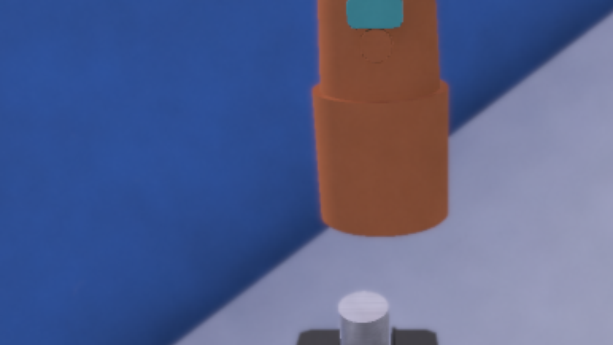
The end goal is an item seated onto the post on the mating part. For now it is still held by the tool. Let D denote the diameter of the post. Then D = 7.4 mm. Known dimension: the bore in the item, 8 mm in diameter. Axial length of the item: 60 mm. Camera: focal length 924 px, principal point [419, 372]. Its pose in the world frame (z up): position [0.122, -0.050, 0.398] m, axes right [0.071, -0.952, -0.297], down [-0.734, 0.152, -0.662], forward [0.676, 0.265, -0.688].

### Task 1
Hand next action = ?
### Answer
Tilt the item's tail end 13 degrees closer to the camera, pivoting on its leading end. Move the item 3.6 mm left. Then slide it straight on.

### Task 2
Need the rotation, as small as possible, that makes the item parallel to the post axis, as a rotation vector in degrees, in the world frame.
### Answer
[2, -13, -4]

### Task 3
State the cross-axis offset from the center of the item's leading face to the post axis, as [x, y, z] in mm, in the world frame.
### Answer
[-0.6, 3.4, 1.1]

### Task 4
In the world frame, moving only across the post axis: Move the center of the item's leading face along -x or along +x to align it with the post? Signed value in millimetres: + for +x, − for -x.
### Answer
-0.6

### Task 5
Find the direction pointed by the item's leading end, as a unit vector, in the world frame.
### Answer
[-0.31, 0.24, -0.92]

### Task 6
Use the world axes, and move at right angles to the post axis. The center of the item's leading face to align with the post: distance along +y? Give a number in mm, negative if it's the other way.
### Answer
3.4

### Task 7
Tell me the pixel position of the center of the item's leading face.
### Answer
[385, 214]

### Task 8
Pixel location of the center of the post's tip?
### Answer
[363, 306]

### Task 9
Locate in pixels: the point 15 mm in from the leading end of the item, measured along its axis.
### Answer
[380, 102]

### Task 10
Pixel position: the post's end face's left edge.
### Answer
[337, 307]

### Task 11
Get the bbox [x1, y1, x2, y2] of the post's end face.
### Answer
[338, 291, 388, 322]

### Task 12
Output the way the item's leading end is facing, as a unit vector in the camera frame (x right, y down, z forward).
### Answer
[0.02, 0.87, 0.49]

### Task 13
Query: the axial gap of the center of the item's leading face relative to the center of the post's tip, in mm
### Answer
15.6

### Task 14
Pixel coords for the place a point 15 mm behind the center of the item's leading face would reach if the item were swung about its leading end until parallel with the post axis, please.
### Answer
[382, 112]

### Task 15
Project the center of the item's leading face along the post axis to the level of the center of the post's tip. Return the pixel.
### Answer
[387, 305]
